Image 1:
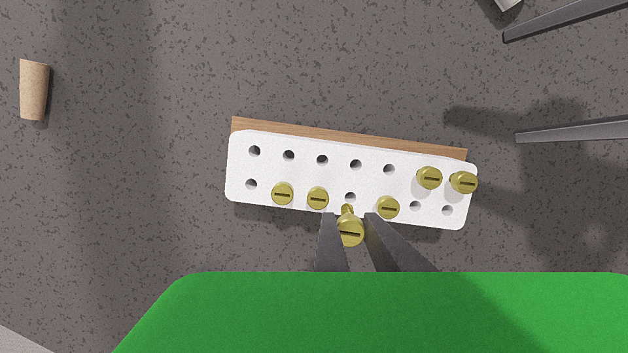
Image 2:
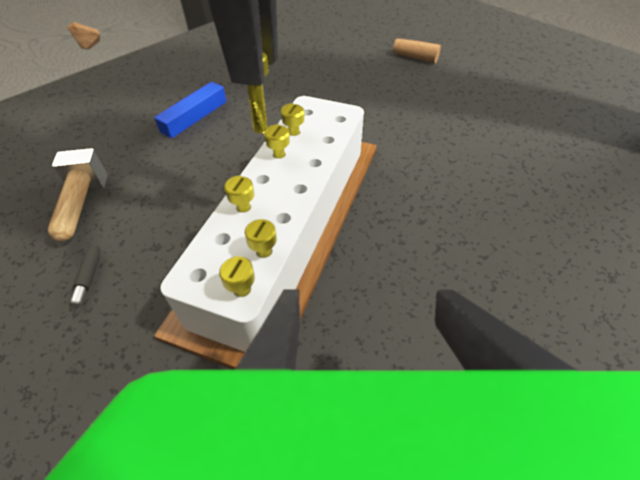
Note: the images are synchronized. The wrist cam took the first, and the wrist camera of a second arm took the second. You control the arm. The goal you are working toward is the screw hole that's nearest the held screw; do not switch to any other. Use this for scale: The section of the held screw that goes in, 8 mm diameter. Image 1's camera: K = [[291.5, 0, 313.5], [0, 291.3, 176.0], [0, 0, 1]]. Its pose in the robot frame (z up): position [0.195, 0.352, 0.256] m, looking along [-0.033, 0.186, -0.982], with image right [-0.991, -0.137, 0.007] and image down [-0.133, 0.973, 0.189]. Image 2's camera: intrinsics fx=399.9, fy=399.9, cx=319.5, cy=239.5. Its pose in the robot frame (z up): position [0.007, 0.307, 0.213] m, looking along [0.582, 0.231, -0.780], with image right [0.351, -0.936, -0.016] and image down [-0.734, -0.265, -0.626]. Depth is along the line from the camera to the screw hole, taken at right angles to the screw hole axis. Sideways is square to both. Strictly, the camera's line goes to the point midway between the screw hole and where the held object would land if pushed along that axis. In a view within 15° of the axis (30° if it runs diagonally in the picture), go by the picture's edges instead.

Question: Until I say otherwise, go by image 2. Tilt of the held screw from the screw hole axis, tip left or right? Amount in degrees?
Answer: Left, 1.0°

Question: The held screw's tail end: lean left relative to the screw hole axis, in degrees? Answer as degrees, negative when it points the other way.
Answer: -1.0

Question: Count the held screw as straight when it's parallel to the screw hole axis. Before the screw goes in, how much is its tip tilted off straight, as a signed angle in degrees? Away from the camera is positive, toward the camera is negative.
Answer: -4.6°

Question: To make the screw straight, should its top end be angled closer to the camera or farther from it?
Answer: It should be angled closer to the camera.

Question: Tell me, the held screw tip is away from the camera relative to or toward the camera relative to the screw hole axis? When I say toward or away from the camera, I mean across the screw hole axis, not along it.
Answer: Away

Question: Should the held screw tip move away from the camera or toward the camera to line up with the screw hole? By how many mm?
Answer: Toward, 5 mm
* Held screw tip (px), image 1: (346, 208)
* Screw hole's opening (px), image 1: (350, 197)
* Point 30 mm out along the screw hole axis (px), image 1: (356, 209)
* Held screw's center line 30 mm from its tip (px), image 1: (349, 226)
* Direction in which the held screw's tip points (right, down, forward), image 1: [0.07, -0.20, 0.98]
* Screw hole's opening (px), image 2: (262, 179)
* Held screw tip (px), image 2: (260, 129)
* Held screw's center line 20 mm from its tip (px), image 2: (255, 94)
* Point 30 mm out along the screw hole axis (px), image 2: (255, 137)
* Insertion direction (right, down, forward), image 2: [0.02, 0.63, 0.78]
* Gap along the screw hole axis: 31 mm
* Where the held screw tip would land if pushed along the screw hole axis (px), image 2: (267, 172)
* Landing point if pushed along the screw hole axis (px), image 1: (341, 196)

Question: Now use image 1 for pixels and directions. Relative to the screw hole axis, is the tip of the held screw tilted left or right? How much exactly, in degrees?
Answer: Right, 4.6°
